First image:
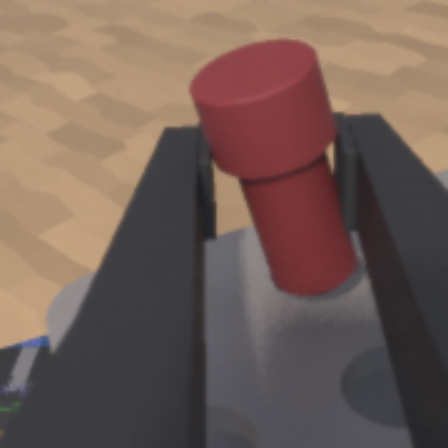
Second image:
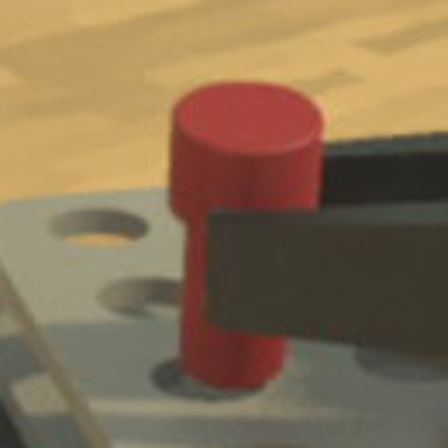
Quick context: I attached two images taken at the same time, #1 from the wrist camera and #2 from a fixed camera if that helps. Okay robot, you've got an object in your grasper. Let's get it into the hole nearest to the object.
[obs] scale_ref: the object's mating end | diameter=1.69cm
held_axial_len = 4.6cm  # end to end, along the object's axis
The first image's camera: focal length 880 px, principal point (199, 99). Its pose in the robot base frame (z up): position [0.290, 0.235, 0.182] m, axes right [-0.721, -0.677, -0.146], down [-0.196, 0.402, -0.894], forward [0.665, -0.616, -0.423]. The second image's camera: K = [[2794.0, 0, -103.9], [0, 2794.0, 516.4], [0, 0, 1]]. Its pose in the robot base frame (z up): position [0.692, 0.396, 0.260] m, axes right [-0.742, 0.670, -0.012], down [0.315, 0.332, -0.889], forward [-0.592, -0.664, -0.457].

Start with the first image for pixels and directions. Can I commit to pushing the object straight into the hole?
Not yet. Swing the object's back end 9° right, pivoting on its leading end. Shift the object 3.4 mm away from the camera. Then push it straight in.
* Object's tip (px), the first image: (316, 273)
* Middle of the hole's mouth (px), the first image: (316, 270)
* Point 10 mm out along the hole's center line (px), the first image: (312, 228)
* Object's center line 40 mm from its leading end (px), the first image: (260, 96)
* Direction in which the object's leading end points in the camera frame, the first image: [0.30, 0.86, 0.42]
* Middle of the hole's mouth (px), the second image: (208, 377)
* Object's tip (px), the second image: (230, 369)
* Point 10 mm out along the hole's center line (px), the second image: (210, 320)
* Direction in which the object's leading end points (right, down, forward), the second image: [0.02, 0.80, 0.59]
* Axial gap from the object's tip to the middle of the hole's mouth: 1.8 mm
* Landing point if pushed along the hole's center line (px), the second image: (229, 379)
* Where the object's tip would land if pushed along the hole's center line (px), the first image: (317, 281)
